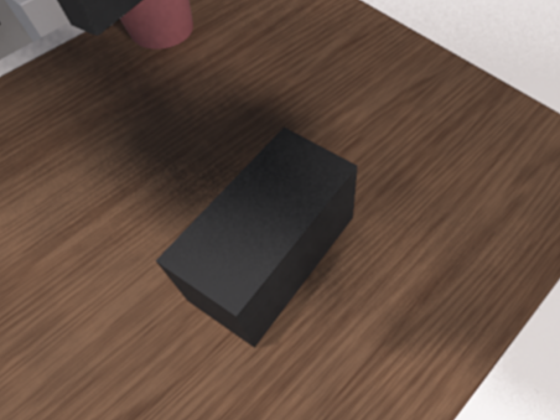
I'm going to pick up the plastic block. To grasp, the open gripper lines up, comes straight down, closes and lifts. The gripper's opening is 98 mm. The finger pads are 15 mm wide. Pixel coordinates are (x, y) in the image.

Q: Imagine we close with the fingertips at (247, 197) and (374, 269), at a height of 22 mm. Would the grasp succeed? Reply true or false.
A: true
